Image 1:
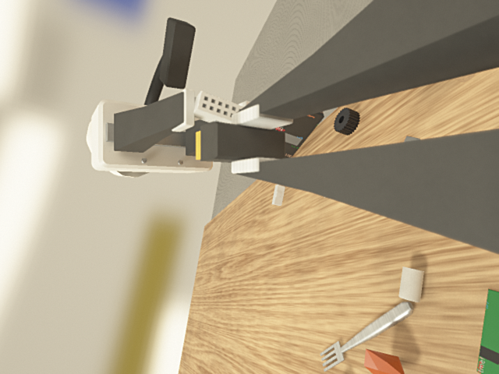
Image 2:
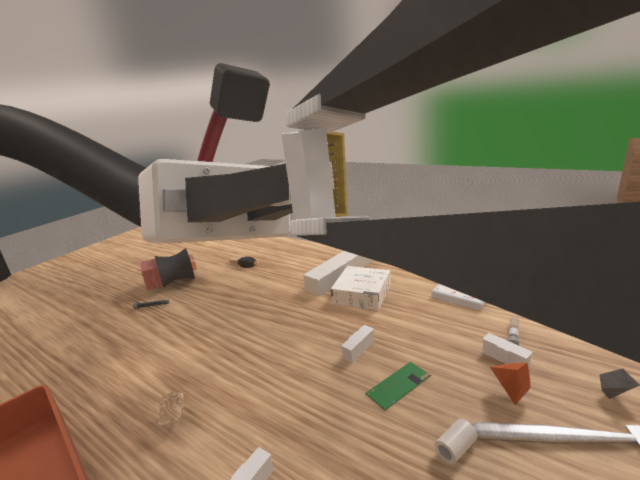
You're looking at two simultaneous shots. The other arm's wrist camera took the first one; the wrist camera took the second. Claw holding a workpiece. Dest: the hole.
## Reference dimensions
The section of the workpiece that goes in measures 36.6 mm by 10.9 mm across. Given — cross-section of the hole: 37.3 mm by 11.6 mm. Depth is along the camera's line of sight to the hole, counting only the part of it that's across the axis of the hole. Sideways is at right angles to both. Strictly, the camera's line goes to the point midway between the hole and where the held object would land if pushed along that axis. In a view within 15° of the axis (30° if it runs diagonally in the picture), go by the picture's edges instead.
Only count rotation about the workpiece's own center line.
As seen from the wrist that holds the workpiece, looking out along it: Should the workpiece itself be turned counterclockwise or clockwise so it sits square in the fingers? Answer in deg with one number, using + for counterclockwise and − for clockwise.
-13.5

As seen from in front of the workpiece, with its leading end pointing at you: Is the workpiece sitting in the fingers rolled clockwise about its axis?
yes
